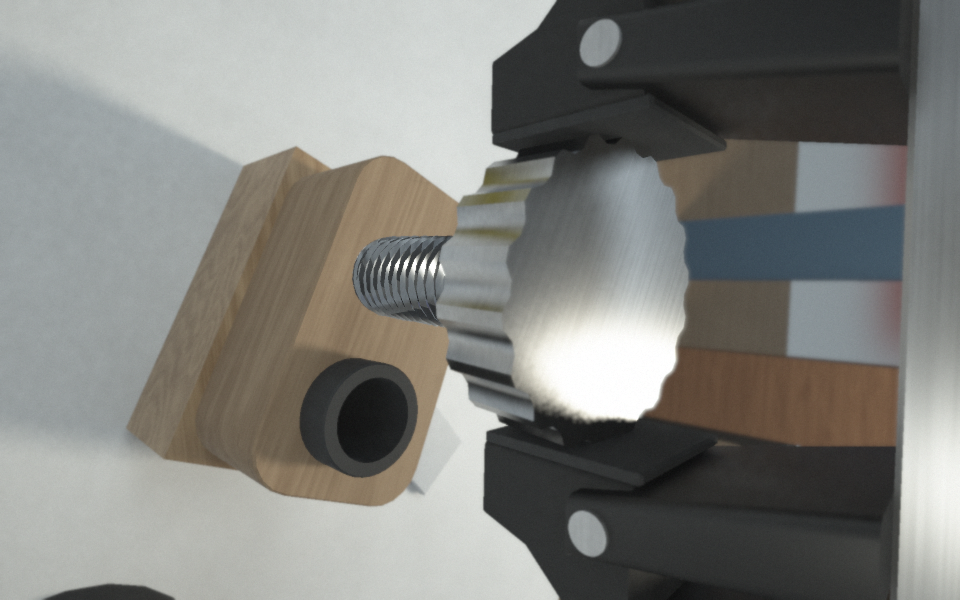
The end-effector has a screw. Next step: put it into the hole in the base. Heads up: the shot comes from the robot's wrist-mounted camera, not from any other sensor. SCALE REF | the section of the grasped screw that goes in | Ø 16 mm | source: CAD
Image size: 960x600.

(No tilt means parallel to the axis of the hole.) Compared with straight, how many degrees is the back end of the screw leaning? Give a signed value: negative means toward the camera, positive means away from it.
-4°
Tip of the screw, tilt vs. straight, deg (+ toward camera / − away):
-4°
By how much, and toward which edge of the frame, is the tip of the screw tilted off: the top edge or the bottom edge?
4° toward the top edge
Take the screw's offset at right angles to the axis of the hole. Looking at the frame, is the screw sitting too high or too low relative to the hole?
Too high
